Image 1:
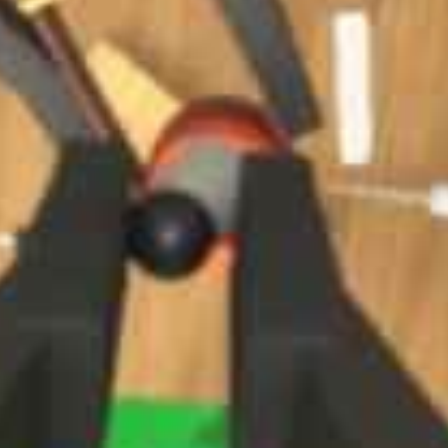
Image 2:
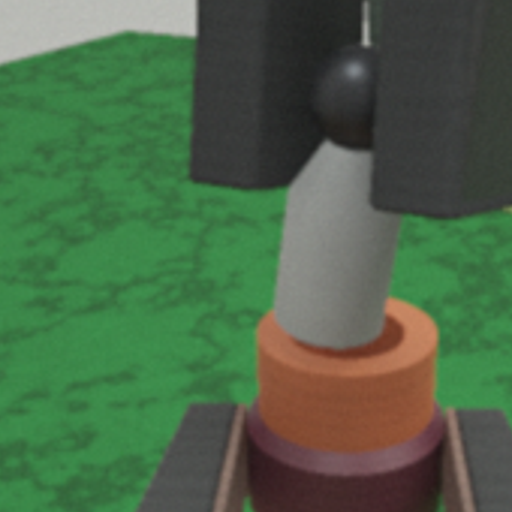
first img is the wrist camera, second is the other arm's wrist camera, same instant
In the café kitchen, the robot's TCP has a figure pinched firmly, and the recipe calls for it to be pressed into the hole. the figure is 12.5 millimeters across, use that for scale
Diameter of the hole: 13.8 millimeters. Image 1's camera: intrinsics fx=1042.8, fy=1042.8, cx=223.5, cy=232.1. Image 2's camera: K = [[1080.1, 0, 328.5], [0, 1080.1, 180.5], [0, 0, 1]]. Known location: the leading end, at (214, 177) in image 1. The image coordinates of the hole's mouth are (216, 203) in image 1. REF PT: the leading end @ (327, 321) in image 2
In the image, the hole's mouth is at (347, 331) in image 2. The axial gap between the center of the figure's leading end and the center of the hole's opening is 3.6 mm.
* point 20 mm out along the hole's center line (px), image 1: (206, 248)
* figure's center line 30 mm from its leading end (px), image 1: (163, 243)
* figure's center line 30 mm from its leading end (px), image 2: (366, 68)
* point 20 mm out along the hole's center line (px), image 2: (349, 170)
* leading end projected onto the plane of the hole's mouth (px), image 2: (327, 349)
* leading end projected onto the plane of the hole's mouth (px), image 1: (215, 171)
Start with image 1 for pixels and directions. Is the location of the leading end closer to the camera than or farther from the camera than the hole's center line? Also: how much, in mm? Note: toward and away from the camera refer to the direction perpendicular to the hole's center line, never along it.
closer, 4.9 mm
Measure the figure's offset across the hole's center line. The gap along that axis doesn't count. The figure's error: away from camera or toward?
Toward the camera.
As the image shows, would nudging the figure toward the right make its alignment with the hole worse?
No
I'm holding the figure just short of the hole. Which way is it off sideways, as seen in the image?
Left.
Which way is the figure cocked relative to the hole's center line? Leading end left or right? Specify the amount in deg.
right, 8 degrees
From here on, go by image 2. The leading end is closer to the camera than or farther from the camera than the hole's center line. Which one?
closer
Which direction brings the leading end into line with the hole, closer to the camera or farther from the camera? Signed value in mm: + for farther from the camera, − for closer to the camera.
4.5
